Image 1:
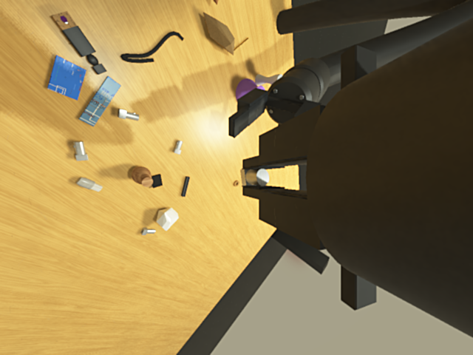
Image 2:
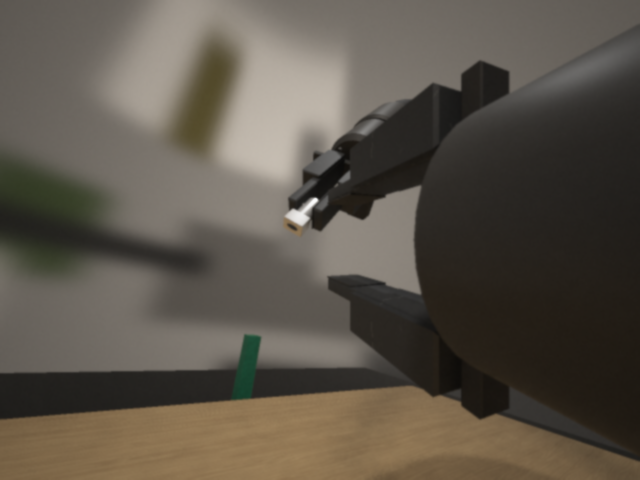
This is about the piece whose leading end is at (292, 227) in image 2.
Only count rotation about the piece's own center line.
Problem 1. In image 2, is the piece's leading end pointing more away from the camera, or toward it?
toward
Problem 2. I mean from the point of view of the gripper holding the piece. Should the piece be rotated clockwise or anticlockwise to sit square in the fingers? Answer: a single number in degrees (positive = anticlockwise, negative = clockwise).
-9
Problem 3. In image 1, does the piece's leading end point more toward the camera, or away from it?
away
